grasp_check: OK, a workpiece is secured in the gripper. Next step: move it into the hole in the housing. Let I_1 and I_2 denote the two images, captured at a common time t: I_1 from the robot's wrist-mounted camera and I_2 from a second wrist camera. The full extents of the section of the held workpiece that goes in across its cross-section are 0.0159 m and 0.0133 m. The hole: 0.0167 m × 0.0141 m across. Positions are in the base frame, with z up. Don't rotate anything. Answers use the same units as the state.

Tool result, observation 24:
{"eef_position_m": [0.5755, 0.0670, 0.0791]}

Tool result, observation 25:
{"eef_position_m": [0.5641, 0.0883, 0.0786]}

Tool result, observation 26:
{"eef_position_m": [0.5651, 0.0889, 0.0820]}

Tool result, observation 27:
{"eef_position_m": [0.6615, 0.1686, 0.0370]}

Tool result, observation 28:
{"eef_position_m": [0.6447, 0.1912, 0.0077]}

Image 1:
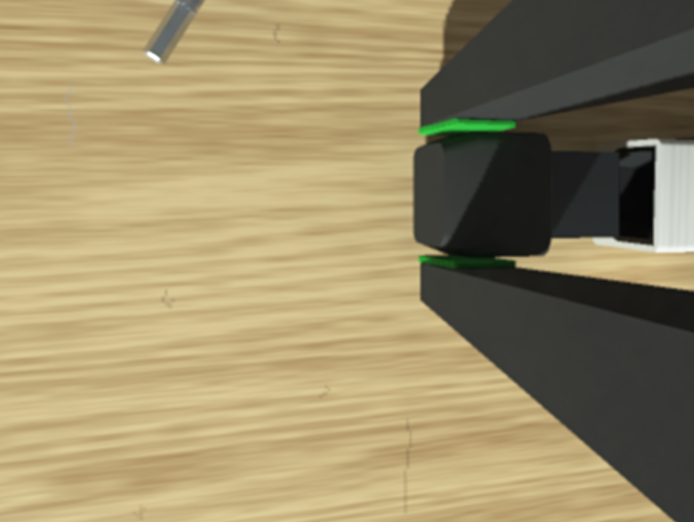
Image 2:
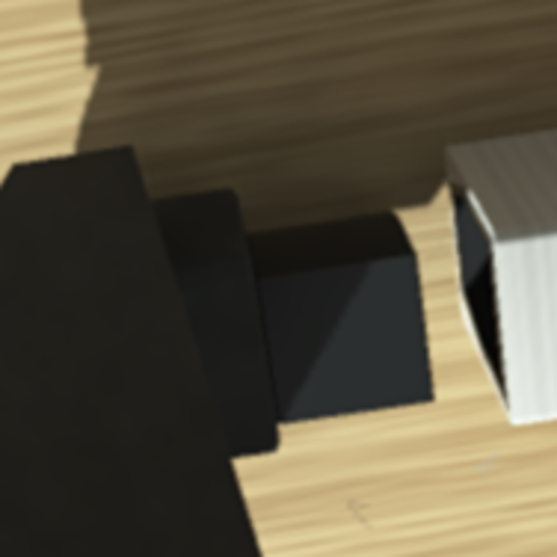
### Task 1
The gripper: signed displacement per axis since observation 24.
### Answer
[0.0692, 0.1242, -0.0714]
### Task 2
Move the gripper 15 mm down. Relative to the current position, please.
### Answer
[0.0000, 0.0000, -0.0150]
